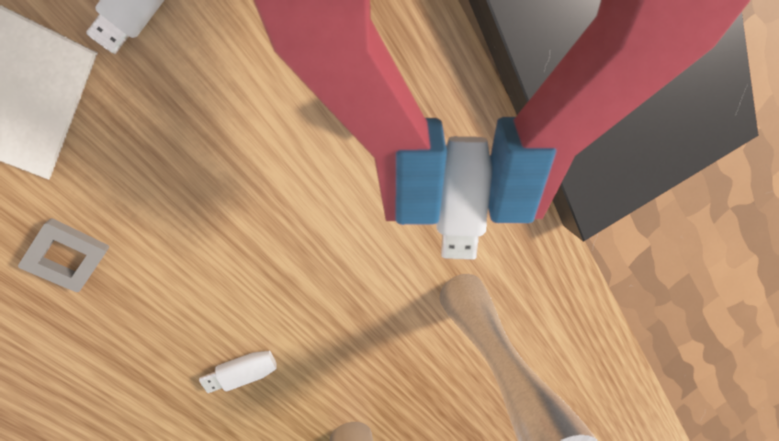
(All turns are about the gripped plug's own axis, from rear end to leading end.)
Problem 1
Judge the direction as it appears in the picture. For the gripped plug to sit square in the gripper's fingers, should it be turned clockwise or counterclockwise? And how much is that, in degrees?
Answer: counterclockwise, 5°
